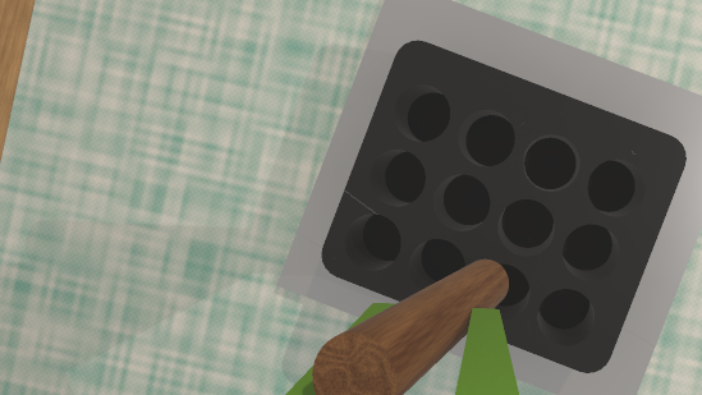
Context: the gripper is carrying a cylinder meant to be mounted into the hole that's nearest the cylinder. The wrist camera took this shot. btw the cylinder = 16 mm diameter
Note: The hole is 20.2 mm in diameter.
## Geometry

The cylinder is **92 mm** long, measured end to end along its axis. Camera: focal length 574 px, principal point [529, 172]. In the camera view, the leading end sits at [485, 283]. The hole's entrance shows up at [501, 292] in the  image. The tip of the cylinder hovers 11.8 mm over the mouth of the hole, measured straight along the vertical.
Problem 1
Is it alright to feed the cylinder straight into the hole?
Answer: No. Swing the cylinder's back end 9° right, pivoting on its leading end. Shift the cylinder 4.6 mm right and 5.6 mm down in the image. Then slide it straight in.
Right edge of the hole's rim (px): [529, 292]
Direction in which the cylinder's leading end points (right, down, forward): [0.17, 0.01, 0.98]
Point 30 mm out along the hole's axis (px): [494, 313]
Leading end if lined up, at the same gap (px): [499, 299]
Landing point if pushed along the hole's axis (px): [488, 276]
